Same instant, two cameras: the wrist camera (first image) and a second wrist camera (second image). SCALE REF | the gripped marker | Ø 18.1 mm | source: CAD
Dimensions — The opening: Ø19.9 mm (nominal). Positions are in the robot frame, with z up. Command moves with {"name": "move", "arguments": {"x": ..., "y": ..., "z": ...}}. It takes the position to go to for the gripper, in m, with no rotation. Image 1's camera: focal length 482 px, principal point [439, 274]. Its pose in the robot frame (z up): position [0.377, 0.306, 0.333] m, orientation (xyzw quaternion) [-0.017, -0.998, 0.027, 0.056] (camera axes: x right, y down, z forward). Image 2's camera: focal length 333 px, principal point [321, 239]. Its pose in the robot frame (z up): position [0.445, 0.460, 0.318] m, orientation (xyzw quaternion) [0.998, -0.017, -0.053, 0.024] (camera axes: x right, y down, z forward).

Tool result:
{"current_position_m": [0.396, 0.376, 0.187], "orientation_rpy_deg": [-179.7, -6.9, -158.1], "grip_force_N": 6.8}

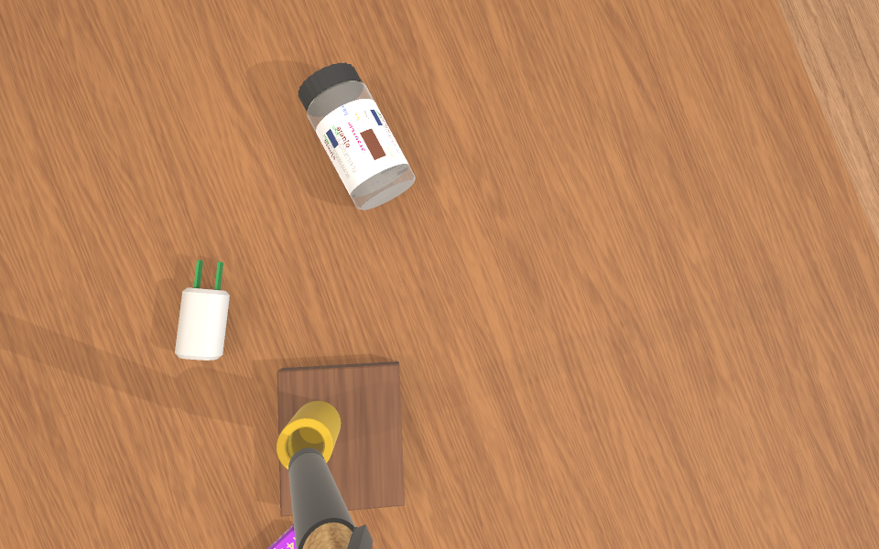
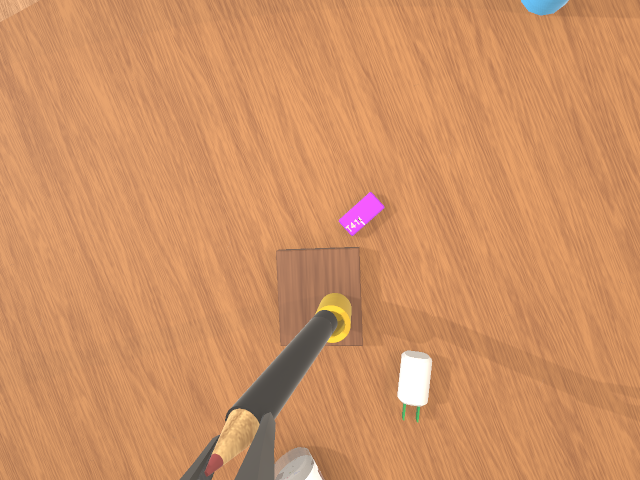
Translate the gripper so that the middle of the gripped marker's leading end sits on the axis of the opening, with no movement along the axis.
{"name": "move", "arguments": {"x": 0.399, "y": 0.370, "z": 0.187}}
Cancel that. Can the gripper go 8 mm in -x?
{"name": "move", "arguments": {"x": 0.388, "y": 0.376, "z": 0.187}}
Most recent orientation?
[-179.7, -6.9, -158.1]
